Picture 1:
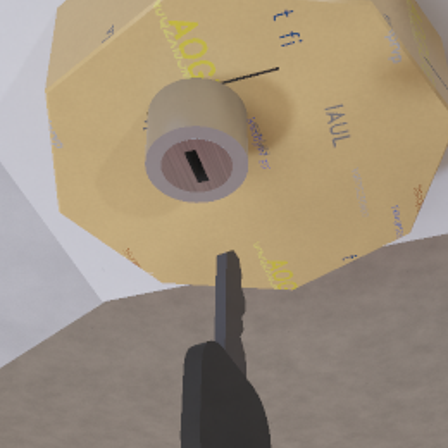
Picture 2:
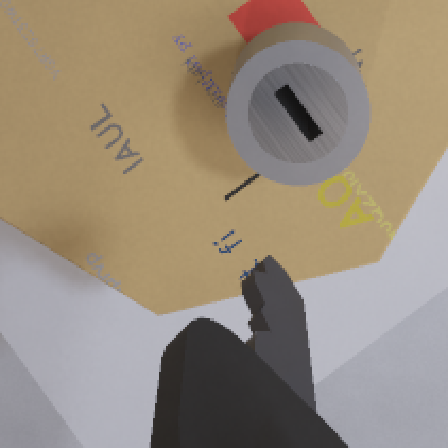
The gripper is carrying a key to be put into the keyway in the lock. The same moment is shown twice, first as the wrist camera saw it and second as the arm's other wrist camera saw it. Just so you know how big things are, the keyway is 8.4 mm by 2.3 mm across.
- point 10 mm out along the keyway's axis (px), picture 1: (196, 205)
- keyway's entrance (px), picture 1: (196, 166)
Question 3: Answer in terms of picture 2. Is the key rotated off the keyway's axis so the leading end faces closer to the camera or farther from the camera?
closer
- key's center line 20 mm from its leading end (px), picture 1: (230, 350)
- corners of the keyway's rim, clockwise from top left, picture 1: (183, 152), (195, 149), (209, 180), (198, 182)
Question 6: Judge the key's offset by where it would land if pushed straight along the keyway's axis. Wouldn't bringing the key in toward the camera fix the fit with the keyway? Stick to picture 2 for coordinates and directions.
Yes
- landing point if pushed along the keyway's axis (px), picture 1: (229, 136)
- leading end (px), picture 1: (231, 255)
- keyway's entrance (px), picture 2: (298, 113)
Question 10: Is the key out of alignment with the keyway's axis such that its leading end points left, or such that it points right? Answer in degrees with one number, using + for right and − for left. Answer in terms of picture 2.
-2
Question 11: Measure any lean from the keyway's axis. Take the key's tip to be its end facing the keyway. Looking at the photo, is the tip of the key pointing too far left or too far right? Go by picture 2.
It's pointing too far left.
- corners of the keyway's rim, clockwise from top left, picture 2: (273, 93), (286, 83), (323, 132), (309, 142)
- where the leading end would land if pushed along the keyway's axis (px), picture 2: (272, 179)
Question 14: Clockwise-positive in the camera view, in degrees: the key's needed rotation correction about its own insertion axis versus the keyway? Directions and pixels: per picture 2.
8°
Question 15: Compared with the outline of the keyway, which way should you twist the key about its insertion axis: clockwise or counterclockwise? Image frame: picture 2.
Twist it clockwise.
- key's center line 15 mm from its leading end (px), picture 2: (275, 342)
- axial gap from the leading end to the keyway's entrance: 28.3 mm
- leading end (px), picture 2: (271, 267)
